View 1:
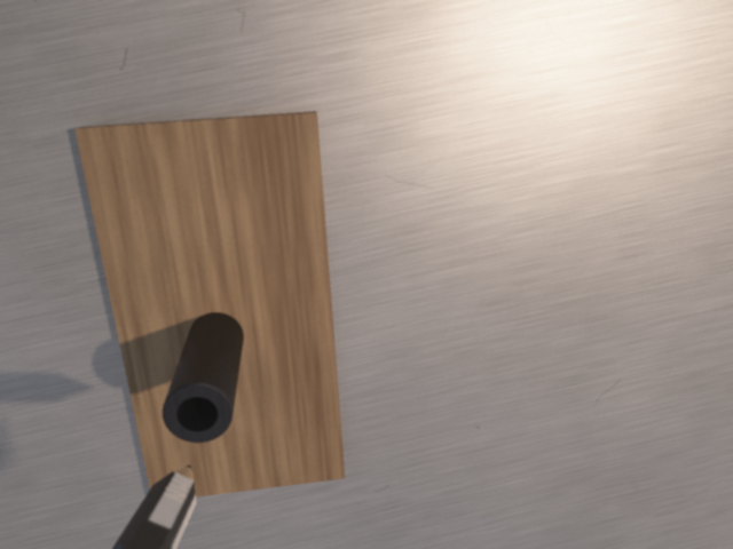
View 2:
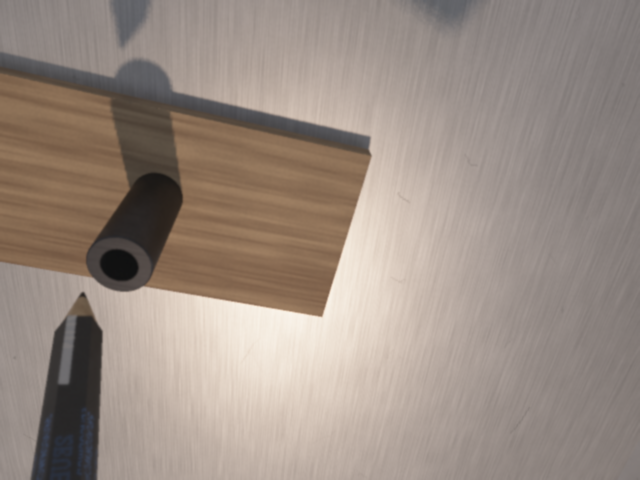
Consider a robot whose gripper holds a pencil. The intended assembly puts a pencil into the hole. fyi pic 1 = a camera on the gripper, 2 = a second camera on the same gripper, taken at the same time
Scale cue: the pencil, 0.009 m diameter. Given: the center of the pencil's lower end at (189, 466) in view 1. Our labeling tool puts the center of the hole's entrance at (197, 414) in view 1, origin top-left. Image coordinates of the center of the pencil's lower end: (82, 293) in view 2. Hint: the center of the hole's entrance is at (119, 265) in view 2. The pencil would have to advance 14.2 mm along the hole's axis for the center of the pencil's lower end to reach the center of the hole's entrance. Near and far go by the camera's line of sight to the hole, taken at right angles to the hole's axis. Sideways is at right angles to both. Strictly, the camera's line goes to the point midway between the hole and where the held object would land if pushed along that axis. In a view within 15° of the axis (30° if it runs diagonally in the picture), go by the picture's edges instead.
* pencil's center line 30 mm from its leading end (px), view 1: (151, 537)
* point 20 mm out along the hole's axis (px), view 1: (184, 468)
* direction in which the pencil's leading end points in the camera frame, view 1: [-0.07, -0.06, 1.00]
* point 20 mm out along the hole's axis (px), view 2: (92, 313)
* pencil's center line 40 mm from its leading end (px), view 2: (68, 434)
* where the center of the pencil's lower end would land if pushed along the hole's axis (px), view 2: (102, 261)
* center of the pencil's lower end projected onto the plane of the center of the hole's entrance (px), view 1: (198, 429)
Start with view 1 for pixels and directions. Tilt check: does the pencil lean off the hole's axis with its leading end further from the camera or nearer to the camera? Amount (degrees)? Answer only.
further, 14°
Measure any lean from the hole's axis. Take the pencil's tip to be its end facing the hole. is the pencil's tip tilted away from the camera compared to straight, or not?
yes
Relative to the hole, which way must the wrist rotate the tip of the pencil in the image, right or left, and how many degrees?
Left, 6 degrees
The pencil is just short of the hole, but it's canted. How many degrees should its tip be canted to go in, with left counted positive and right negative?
+6°
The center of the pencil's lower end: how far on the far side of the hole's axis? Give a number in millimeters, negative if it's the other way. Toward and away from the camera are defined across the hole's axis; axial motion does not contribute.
4
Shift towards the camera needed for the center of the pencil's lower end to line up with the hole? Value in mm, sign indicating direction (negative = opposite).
4
